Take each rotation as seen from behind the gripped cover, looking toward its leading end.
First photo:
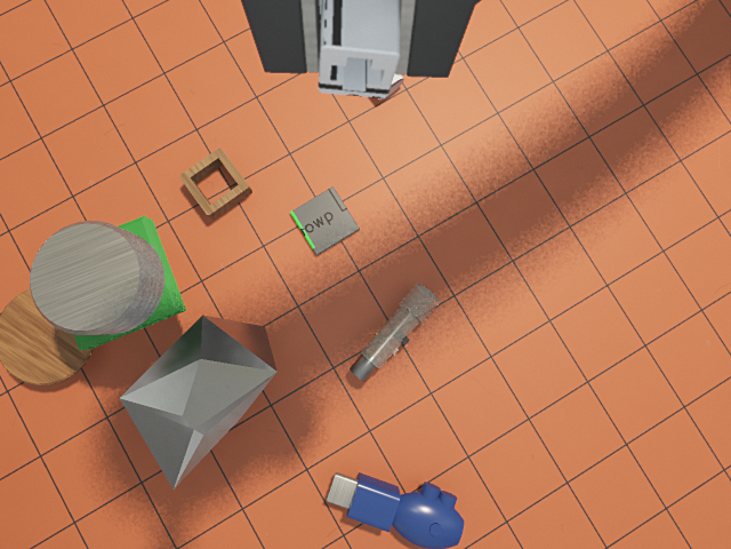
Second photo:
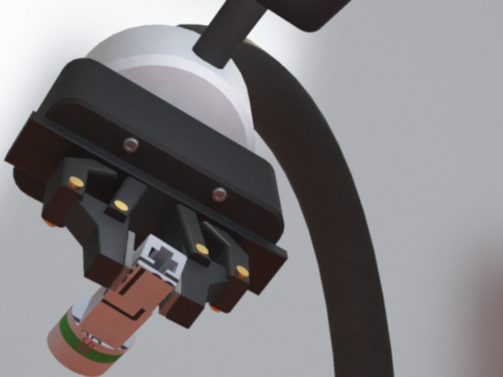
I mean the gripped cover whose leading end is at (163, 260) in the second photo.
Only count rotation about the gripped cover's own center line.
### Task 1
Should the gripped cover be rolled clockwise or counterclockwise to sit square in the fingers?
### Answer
clockwise
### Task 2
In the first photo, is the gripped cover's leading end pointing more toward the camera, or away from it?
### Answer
toward
